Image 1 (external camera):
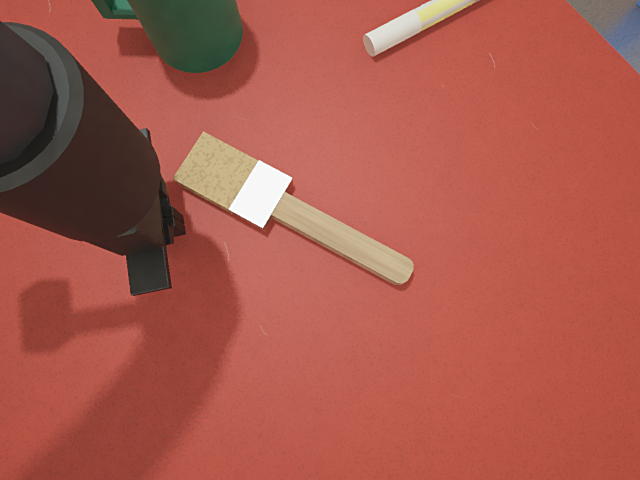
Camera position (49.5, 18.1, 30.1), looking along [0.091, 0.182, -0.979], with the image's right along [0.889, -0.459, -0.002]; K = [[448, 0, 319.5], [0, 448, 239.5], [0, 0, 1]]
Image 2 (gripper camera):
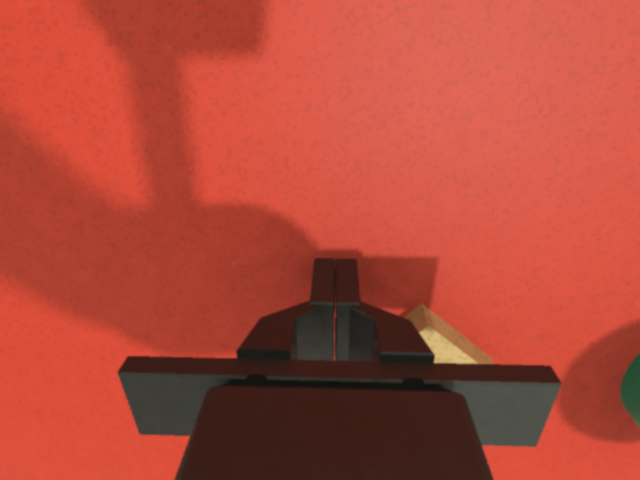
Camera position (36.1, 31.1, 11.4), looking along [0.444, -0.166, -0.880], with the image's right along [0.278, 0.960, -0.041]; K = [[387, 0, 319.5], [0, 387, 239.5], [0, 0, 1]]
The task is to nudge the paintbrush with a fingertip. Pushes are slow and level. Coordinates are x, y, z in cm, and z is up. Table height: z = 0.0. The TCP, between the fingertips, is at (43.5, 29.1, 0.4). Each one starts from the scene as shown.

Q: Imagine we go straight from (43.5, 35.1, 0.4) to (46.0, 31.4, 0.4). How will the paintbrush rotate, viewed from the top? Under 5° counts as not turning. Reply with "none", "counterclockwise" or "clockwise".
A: none

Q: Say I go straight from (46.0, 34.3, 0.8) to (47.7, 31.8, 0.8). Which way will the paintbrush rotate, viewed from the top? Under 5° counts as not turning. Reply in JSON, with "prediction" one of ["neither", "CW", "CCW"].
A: {"prediction": "neither"}

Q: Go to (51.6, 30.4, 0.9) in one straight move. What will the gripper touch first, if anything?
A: The paintbrush
